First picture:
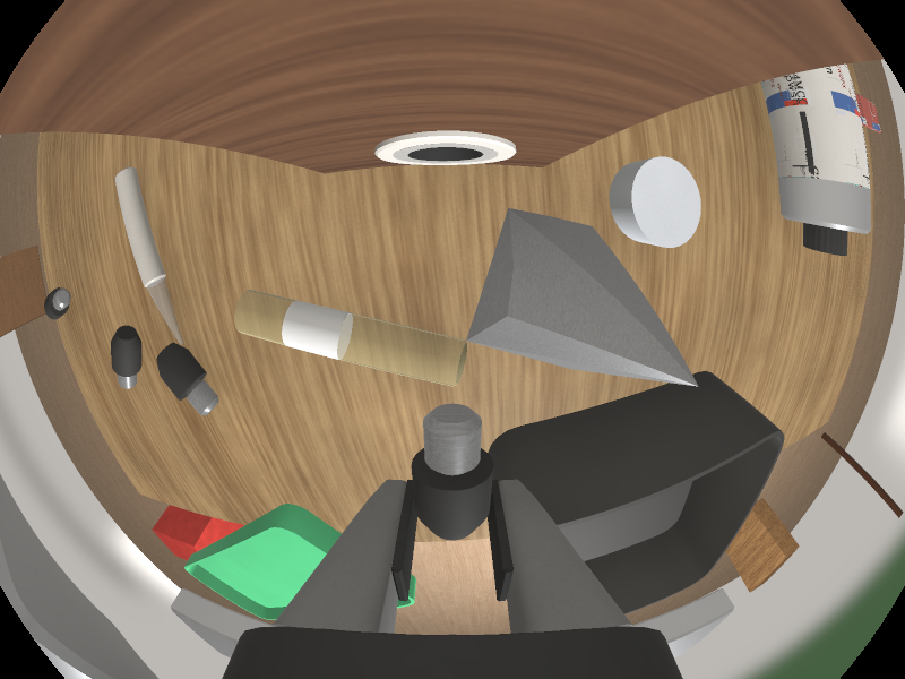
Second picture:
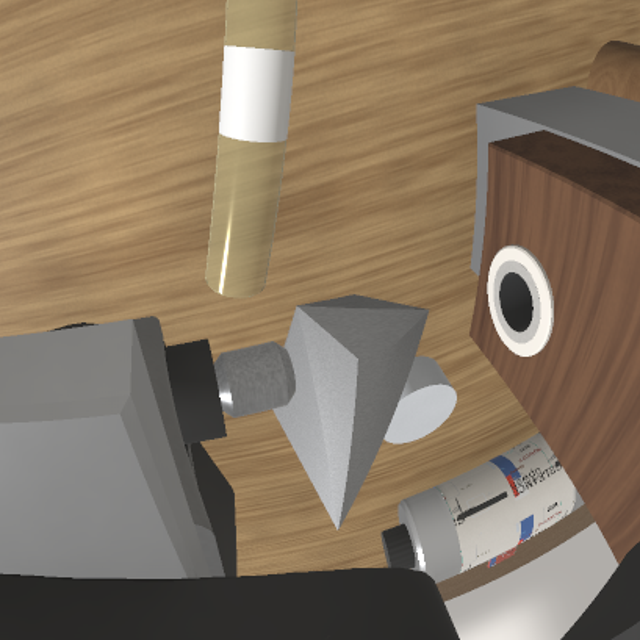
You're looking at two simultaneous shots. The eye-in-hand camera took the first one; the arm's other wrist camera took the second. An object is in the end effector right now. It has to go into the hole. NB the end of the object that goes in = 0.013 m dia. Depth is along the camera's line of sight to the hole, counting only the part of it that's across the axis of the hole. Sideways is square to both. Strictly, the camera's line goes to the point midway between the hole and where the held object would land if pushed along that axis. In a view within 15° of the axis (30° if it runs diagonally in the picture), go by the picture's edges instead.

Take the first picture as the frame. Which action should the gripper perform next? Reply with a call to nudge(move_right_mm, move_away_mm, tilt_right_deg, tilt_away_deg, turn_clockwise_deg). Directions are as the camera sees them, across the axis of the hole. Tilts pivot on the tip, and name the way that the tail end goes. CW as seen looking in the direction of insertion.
nudge(-0.8, 0.3, 0, 6, 0)

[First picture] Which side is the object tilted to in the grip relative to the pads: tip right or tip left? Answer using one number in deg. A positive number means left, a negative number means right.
0
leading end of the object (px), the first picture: (452, 413)
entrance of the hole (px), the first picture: (445, 154)
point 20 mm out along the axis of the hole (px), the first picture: (446, 263)
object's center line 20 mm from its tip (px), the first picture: (452, 482)
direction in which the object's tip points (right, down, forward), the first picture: [0.00, -0.96, -0.27]
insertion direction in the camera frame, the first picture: [-0.01, -0.93, -0.37]
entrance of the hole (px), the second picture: (515, 302)
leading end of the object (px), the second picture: (289, 370)
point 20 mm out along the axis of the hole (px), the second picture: (439, 328)
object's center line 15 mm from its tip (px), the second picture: (212, 388)
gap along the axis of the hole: 51.8 mm
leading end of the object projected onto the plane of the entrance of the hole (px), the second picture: (515, 306)
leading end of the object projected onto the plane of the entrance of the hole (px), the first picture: (450, 154)
